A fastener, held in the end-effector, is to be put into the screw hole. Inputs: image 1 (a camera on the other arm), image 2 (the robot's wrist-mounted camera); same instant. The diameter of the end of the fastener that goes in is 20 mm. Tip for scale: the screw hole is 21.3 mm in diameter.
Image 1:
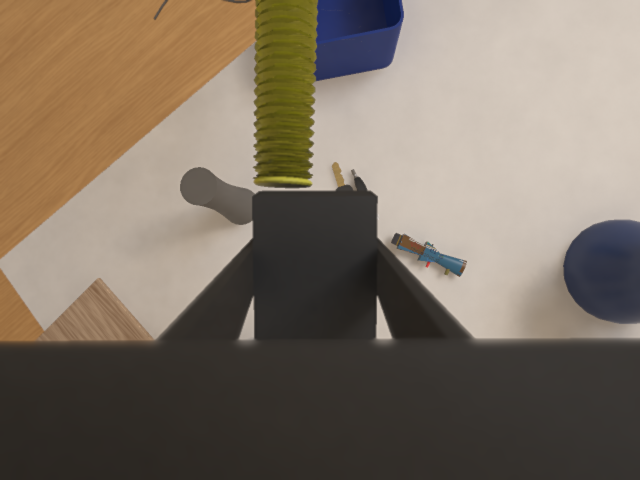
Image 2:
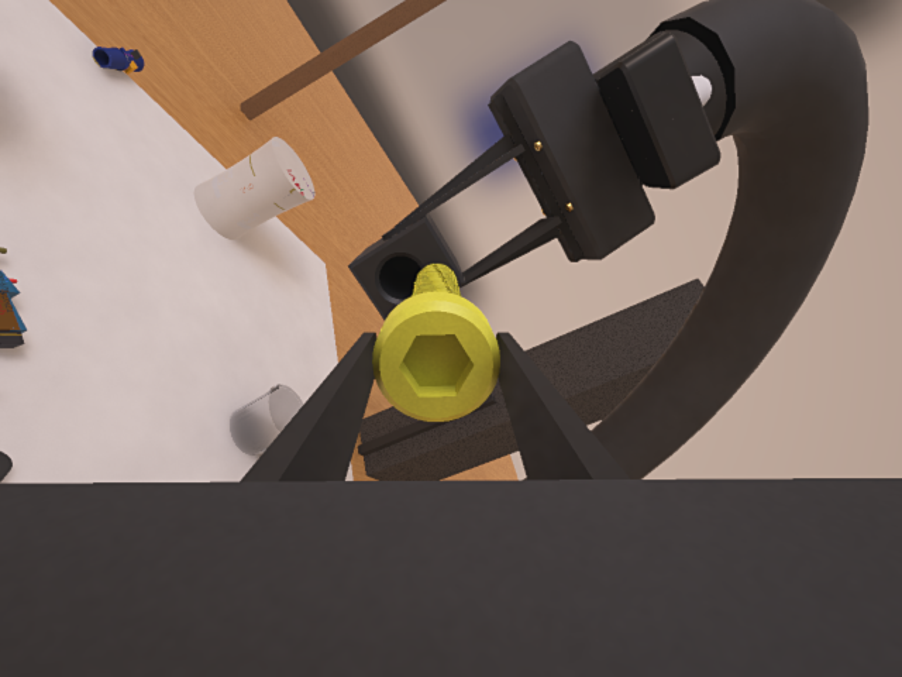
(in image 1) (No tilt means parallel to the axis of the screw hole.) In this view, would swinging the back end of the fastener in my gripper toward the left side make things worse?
No
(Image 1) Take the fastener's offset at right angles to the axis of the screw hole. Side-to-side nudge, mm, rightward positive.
11.1 mm
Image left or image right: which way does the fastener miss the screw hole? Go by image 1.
Image left
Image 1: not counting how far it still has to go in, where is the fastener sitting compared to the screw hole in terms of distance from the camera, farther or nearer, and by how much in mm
nearer, 12.9 mm
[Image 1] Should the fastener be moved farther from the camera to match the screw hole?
Yes
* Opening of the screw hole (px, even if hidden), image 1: (315, 195)
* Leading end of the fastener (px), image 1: (283, 185)
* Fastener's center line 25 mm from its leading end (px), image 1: (284, 107)
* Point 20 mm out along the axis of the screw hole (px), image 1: (314, 140)
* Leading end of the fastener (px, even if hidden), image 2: (436, 283)
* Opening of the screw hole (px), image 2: (401, 278)
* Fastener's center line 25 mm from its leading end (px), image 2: (436, 293)
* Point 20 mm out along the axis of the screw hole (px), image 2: (398, 287)
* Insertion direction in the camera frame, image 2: [-0.03, -0.31, 0.95]
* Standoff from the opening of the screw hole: 2.5 mm
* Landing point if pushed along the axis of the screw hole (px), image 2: (436, 282)
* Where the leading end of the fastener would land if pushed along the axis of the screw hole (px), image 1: (283, 193)
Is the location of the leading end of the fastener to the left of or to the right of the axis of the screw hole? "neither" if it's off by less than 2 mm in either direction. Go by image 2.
Right
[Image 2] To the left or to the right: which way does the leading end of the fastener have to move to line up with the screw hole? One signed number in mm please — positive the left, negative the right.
16.9
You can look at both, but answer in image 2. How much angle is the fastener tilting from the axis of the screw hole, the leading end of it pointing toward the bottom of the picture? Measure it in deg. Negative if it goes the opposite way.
1
